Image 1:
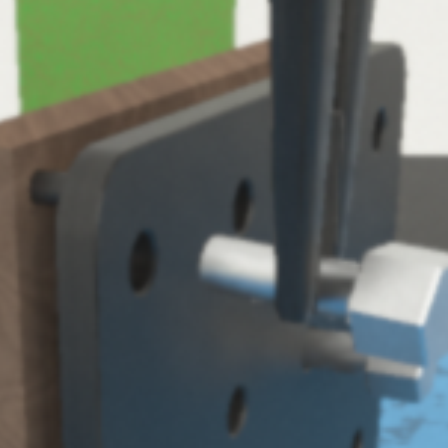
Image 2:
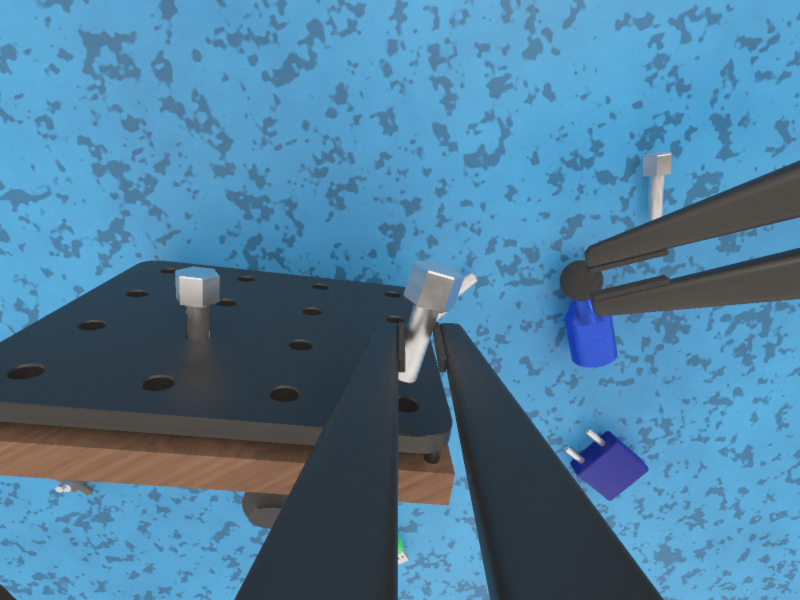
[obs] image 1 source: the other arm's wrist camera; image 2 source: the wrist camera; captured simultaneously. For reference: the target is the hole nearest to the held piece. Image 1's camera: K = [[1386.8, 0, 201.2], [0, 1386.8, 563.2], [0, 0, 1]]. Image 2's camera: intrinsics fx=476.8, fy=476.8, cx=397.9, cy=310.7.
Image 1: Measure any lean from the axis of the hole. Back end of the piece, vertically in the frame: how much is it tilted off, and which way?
4°, down
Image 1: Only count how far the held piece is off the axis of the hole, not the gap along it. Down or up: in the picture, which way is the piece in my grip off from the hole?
up
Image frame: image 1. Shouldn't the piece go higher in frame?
No
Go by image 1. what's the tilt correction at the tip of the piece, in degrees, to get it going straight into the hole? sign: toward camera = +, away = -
+8°
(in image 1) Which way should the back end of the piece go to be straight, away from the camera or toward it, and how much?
Away from the camera, 8 degrees.
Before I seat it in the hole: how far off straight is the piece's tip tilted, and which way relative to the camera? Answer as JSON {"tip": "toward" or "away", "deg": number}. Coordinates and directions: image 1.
{"tip": "away", "deg": 8}
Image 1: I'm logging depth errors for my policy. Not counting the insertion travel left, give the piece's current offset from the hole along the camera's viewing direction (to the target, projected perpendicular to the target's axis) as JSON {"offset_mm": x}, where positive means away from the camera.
{"offset_mm": 1}
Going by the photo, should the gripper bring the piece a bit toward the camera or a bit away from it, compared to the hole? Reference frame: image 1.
A bit toward the camera, 1 mm.
